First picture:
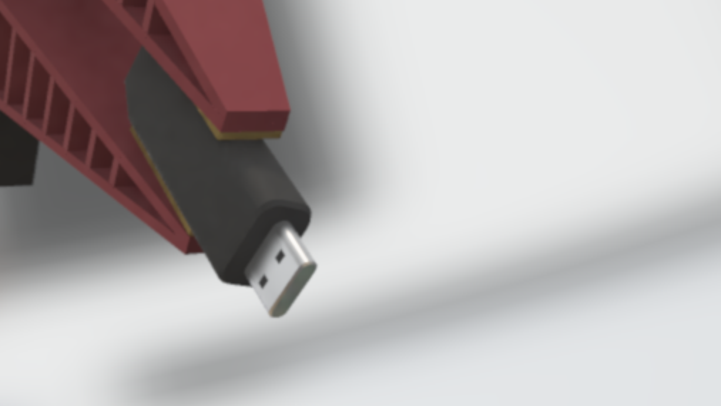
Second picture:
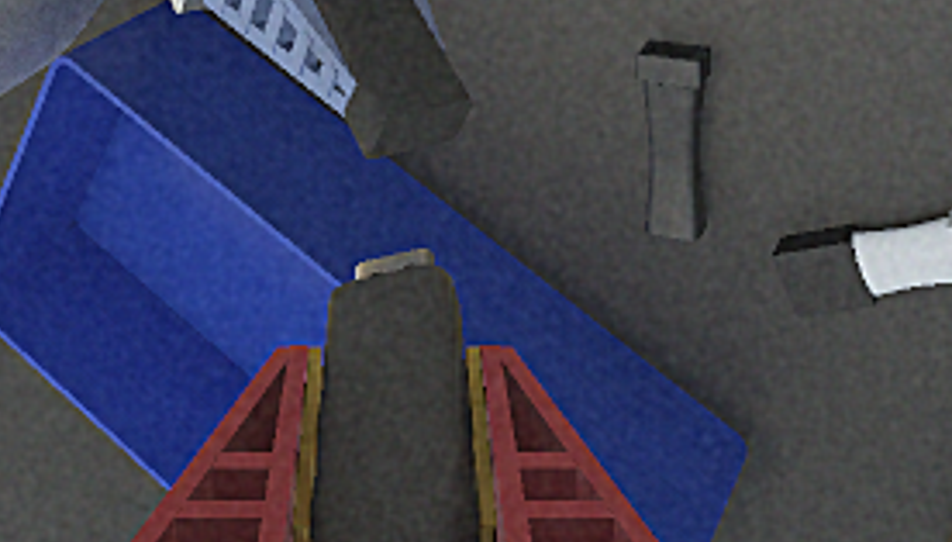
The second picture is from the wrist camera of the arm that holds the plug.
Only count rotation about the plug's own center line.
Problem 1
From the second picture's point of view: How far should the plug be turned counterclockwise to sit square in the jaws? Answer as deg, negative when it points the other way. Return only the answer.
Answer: -15
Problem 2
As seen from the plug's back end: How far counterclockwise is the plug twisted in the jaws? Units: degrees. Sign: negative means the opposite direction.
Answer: 15
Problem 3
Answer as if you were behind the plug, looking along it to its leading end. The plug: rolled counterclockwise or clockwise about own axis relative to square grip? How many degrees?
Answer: Counterclockwise, 15°
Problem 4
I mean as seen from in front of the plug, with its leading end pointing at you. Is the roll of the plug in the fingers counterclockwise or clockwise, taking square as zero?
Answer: Clockwise
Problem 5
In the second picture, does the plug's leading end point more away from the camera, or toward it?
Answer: Away
